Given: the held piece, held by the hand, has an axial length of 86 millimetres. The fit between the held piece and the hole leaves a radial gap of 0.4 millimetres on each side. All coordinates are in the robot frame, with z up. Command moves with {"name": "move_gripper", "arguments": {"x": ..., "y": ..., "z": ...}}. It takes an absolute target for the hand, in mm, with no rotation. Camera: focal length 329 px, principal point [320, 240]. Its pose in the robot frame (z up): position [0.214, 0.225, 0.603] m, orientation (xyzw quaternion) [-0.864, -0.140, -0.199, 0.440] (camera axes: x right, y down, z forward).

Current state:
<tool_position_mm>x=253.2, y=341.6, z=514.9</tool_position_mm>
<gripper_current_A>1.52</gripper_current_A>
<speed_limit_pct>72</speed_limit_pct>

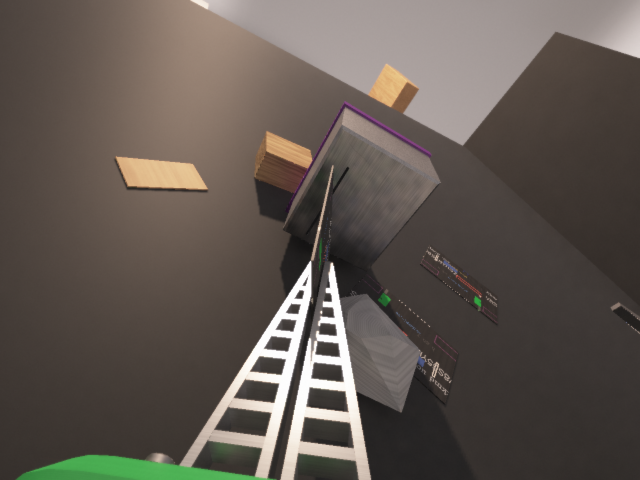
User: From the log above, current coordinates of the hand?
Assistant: x=253.2, y=341.6, z=514.9
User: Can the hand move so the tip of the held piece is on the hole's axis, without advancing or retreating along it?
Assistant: {"name": "move_gripper", "arguments": {"x": 250.7, "y": 341.7, "z": 510.6}}
